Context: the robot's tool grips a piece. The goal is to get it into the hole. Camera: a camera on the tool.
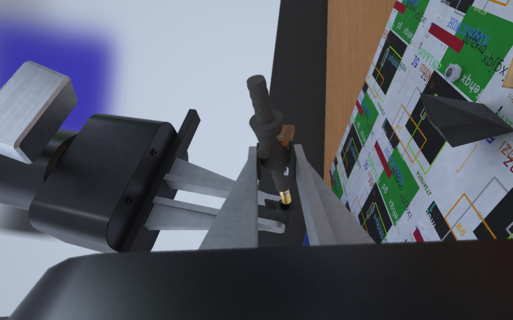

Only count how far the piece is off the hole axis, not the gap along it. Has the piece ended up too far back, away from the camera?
No
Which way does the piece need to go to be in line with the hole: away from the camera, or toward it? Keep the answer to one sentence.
It needs to go away from the camera.
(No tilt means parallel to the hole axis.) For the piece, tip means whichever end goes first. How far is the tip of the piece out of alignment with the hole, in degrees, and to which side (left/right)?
12 degrees, right
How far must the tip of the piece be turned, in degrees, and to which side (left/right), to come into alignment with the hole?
12 degrees, left
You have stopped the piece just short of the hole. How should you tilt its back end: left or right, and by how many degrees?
Right, 12°
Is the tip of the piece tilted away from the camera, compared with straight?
No
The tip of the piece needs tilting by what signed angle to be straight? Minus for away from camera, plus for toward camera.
-13°
